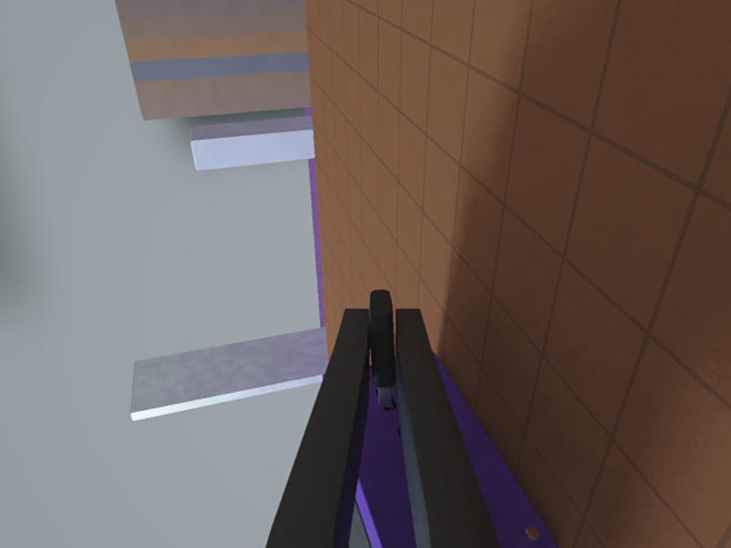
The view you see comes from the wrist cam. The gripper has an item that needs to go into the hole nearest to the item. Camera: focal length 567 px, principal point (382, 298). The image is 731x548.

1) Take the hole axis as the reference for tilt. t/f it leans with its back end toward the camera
true

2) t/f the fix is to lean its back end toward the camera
false

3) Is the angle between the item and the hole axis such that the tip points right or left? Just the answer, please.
Right

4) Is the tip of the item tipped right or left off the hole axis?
Right

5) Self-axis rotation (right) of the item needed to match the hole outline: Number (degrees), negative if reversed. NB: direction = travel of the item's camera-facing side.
17

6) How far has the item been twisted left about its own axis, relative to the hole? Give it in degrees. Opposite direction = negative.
17

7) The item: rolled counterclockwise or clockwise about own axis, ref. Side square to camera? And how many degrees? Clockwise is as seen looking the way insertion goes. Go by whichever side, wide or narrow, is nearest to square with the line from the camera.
Clockwise, 2°

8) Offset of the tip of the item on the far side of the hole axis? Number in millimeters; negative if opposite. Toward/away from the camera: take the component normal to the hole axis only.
-6

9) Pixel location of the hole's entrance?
(386, 398)

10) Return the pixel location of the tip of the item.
(385, 395)

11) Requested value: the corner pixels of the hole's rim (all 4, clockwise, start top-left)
(374, 389), (387, 386), (397, 408), (384, 411)

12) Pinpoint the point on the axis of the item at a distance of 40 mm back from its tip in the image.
(380, 308)

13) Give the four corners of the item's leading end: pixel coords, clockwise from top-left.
(379, 384), (391, 383), (391, 407), (379, 407)

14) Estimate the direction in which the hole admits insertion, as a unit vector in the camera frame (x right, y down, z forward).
[0.01, 0.85, 0.53]

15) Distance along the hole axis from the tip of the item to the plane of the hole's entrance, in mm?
7 mm

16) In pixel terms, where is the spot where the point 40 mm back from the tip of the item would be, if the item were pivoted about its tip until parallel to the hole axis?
(384, 303)

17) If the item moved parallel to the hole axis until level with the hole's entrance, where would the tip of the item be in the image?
(385, 410)
